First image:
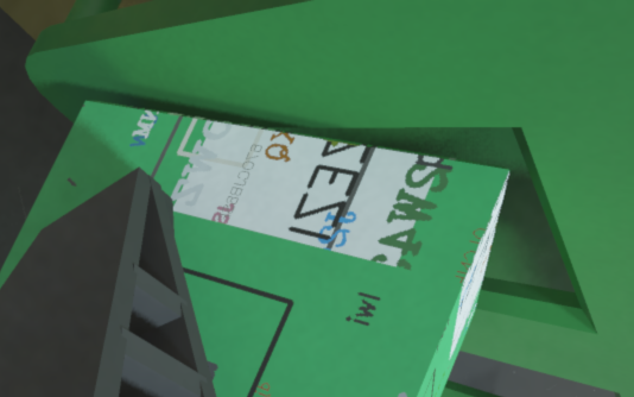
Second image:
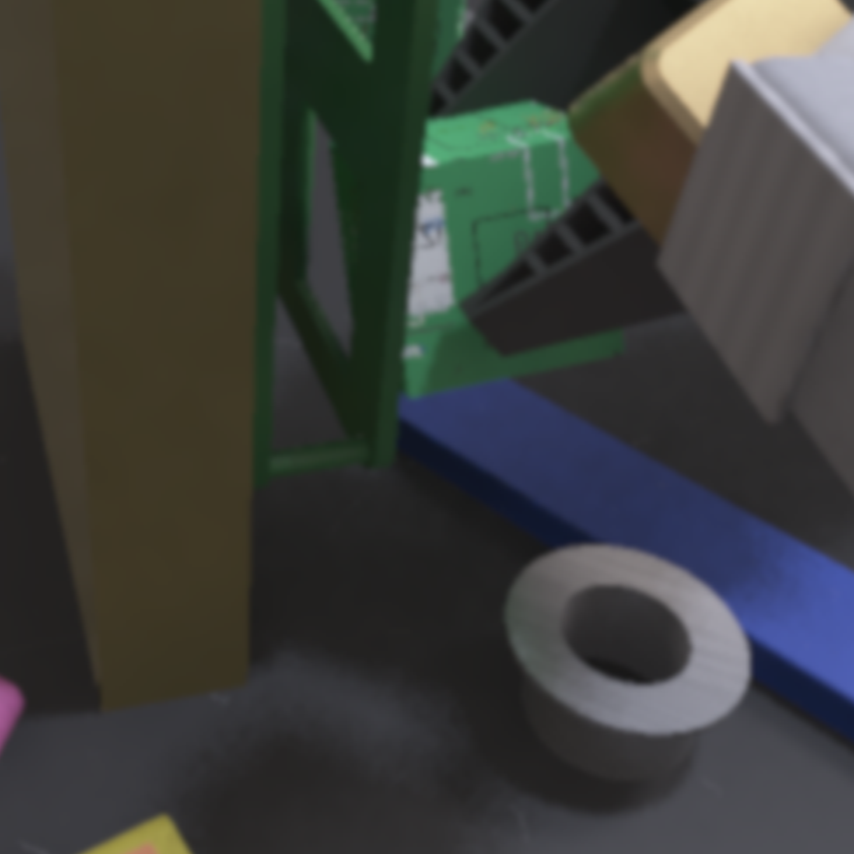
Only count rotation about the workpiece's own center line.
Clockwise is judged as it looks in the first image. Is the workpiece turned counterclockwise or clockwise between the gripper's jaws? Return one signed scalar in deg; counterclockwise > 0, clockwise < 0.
-19
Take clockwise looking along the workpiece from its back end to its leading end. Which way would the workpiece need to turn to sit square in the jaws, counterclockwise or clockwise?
Counterclockwise
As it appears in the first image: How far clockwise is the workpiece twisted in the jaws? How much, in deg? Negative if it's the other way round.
19
